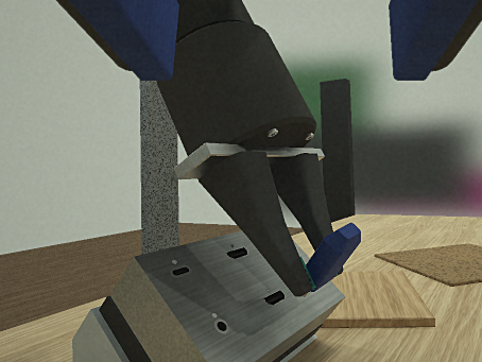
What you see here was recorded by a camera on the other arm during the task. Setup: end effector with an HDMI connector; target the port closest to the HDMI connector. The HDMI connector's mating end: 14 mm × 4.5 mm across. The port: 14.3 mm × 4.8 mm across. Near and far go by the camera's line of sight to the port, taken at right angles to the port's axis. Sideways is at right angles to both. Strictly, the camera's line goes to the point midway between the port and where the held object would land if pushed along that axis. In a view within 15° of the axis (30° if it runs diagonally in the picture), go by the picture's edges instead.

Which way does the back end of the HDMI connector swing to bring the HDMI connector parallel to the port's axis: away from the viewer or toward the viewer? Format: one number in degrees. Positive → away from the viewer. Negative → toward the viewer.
10
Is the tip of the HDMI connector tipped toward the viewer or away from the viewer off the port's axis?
Away
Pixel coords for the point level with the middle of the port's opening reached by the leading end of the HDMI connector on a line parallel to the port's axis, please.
(292, 307)
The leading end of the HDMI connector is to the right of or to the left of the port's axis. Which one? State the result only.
Right
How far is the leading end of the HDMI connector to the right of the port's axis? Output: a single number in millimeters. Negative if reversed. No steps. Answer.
9.1
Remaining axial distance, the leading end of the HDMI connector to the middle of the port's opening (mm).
12.7 mm
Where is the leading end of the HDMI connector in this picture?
(307, 289)
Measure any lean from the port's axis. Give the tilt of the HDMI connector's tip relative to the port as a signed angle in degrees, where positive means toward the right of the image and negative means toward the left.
+3°
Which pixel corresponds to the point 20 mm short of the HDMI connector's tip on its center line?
(327, 261)
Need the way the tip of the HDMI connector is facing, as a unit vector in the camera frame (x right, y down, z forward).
[-0.45, 0.78, 0.43]
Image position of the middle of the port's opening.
(275, 298)
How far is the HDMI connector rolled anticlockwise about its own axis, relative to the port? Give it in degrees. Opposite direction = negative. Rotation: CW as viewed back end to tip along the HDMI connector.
0
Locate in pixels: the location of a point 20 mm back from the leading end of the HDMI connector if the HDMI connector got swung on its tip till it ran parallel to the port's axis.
(331, 259)
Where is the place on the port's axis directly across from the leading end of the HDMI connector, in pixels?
(290, 279)
